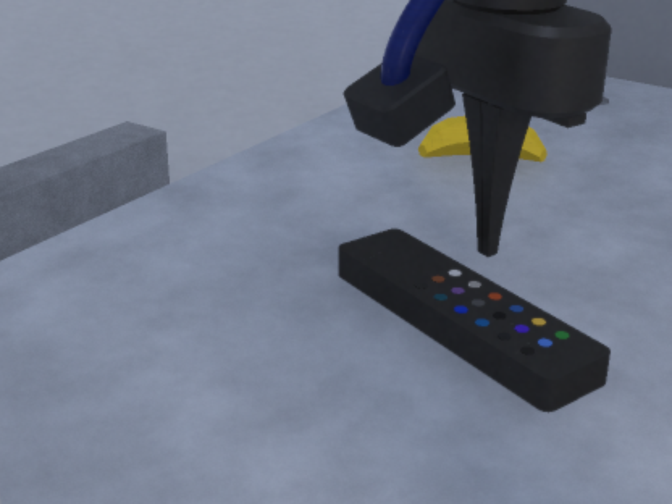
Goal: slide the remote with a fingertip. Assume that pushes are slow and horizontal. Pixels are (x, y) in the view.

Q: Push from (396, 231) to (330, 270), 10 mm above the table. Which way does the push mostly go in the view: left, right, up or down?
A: left

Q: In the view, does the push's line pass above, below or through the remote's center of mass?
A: Above it

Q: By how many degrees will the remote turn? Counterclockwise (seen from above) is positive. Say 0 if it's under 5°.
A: 24
